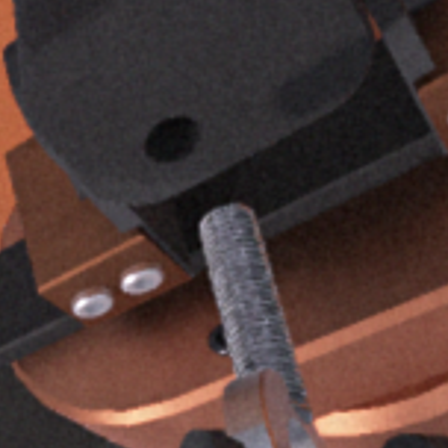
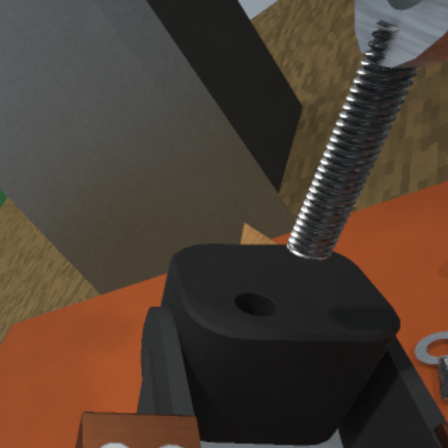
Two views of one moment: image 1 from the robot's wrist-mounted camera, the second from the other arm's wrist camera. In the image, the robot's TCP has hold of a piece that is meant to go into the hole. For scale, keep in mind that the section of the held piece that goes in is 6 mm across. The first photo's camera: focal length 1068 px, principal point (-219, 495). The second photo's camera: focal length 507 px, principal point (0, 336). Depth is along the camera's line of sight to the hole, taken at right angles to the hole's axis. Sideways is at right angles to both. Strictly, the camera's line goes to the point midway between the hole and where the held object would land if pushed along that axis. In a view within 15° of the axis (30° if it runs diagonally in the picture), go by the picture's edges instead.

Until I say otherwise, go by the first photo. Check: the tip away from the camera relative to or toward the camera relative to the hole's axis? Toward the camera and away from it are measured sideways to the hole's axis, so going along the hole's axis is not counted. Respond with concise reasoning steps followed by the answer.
The first photo: tip at (227, 223), hole at (173, 140)
The second photo: tip at (308, 250), hole at (255, 303)
Let g be the gap along the axis, d the offset away from the first photo's camera, and s the offset to the right in the first photo
s ≈ 3.5 mm
In the first photo it looks 10.4 mm out along the axis: 0.64 g + 0.76 d - 0.01 s = 10.4
In the second photo it looks 9.3 mm out along the axis: 0.83 g - 0.54 d + 0.11 s = 9.3
Solving: g = 12.7 mm, d = 3.0 mm
Answer: Away
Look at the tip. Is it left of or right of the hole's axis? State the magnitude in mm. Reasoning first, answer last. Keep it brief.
Tip at (227, 223), hole at (173, 140)
Gap along the axis ≈ 12.7 mm
Pushed straight in, it lands at (208, 149)
Its miss has a component of 32.5 px right
Scale that way ≈ 9.31 px/mm
Offset = 32.5 / 9.31 = 3.5 mm
Answer: Right, 3.5 mm
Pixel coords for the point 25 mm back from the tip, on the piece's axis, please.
(274, 397)
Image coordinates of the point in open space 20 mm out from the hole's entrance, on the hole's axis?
(199, 260)
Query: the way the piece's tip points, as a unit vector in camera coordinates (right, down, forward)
[0.05, -0.83, 0.55]
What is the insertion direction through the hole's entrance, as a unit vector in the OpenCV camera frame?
[0.06, -0.83, 0.55]
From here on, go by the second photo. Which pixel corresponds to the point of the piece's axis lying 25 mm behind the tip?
(393, 56)
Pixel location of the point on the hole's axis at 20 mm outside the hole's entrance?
(297, 190)
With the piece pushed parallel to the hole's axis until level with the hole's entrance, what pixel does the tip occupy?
(279, 318)
